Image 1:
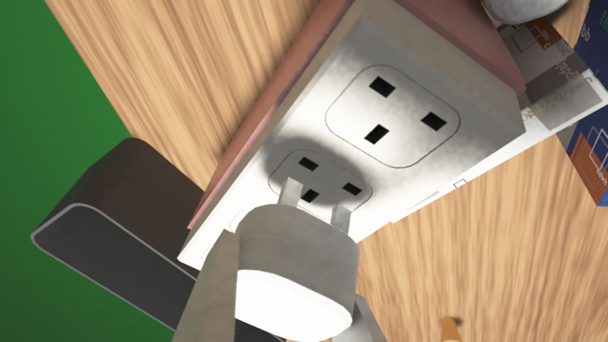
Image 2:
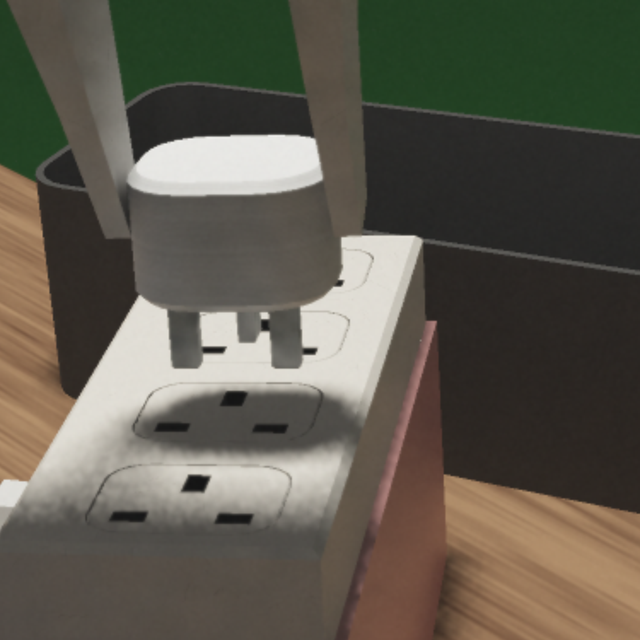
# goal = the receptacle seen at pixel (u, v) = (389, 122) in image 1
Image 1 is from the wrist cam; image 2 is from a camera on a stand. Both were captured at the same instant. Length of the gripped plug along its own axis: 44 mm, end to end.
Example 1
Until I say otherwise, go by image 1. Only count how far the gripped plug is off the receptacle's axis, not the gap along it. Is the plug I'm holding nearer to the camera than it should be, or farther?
It's farther than it should be.
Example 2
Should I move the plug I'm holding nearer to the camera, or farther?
I should move it nearer.
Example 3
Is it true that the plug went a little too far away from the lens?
Yes
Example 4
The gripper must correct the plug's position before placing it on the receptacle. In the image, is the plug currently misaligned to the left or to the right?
To the left
